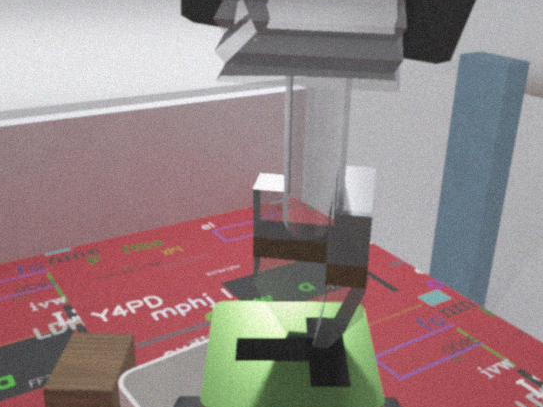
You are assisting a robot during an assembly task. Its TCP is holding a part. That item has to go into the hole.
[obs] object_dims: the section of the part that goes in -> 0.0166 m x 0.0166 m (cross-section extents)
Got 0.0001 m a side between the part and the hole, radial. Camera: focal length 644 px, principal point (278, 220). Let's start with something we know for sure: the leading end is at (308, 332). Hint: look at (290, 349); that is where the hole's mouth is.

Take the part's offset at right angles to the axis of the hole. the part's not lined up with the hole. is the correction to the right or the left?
to the left

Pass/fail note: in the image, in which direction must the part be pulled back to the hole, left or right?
Left

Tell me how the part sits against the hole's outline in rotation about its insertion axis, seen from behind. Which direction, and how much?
Clockwise, 10 degrees

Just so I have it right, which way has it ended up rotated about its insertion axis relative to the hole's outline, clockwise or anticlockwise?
Clockwise

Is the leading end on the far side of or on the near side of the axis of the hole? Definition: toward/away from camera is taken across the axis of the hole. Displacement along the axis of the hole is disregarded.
Far side
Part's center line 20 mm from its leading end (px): (313, 220)
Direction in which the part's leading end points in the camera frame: [-0.02, 0.89, 0.46]
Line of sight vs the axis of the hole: 52°
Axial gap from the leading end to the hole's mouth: 0.3 mm
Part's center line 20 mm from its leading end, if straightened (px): (313, 220)
